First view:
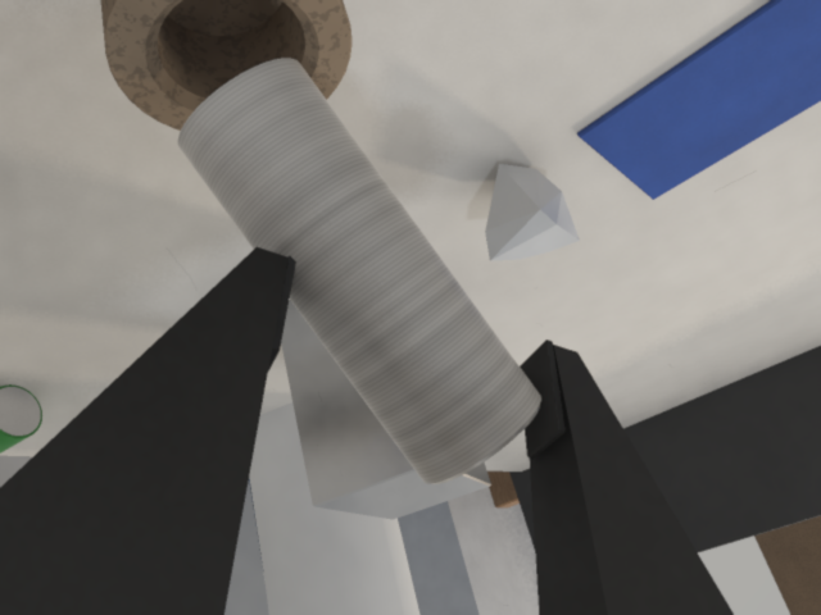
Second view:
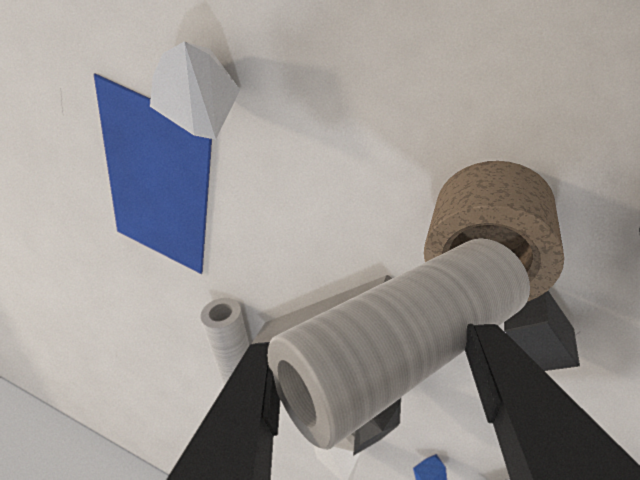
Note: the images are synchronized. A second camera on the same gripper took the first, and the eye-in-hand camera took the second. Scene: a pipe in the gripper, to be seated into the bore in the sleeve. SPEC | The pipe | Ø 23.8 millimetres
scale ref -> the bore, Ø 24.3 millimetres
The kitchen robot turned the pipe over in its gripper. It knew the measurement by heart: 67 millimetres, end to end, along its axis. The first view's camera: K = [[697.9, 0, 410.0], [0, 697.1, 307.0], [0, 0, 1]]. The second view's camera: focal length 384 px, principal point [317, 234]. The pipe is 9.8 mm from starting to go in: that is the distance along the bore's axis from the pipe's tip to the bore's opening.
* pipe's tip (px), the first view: [241, 107]
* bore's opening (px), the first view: [235, 57]
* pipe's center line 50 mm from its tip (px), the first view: [422, 356]
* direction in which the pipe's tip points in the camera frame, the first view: [-0.59, -0.81, -0.02]
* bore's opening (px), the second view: [488, 260]
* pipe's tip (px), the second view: [488, 277]
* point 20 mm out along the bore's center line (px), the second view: [485, 306]
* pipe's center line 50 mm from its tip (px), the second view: [360, 354]
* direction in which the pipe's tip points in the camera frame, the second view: [0.81, -0.29, 0.52]
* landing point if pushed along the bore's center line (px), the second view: [489, 256]
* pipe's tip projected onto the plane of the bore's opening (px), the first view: [232, 64]

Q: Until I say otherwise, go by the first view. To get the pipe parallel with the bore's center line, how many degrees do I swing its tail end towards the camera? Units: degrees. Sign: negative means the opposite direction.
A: 23

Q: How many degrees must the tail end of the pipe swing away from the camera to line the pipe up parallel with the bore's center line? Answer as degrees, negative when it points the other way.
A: -23

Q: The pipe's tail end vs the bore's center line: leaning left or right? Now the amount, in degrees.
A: right, 24°

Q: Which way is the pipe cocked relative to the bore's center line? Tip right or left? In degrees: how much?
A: left, 24°

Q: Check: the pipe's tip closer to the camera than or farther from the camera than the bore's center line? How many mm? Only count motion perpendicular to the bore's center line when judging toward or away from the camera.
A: farther, 1.5 mm

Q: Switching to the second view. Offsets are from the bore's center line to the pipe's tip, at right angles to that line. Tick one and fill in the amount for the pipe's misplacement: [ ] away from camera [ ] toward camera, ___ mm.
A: Toward camera, 1.6 mm
